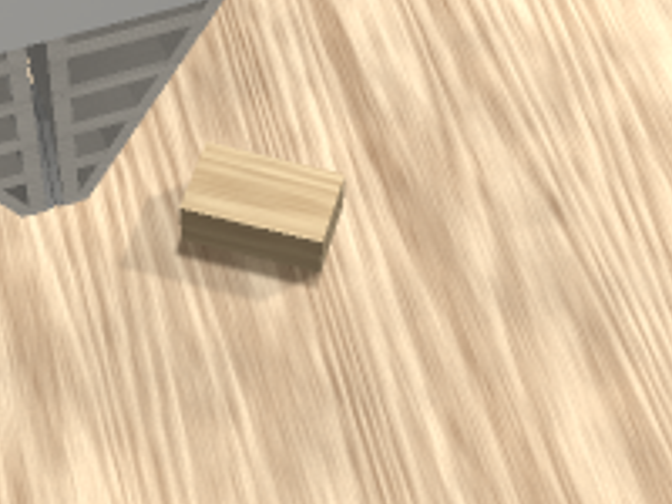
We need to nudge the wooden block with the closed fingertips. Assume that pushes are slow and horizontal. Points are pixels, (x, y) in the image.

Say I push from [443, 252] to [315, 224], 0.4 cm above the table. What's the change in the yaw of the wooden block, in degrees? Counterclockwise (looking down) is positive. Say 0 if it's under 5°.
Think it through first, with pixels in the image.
In the image, it goes mostly left.
The center of mass is at [263, 207]. Projected to the push's height, it's at [263, 212].
The push's line passes through the center of mass.
Pushing left, through the center of mass, slides it with almost no turn.
Answer: 0
